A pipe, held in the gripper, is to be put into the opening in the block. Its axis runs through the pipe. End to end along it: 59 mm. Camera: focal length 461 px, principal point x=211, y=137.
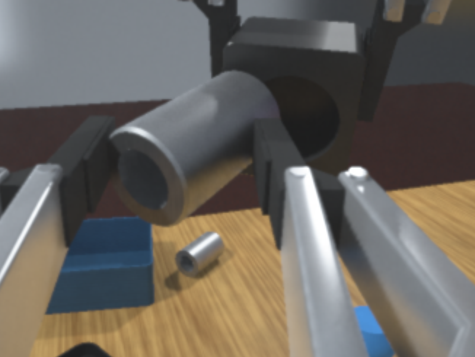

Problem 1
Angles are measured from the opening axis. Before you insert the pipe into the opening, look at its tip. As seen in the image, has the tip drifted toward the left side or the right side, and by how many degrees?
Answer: The right side, 20.3 degrees
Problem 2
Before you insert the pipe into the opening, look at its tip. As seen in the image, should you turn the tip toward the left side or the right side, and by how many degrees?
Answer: The left side, 20.3 degrees
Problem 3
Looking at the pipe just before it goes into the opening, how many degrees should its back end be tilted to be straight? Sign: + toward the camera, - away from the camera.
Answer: +6.6°
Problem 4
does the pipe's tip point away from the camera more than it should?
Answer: no
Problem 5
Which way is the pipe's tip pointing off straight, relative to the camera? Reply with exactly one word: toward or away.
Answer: toward
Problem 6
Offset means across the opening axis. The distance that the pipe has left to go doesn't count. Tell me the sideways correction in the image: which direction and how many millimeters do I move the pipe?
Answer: Right, 20 mm
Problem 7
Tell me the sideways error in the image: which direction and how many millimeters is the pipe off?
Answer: Left, 20 mm
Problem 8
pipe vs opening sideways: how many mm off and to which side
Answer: 20 mm, left
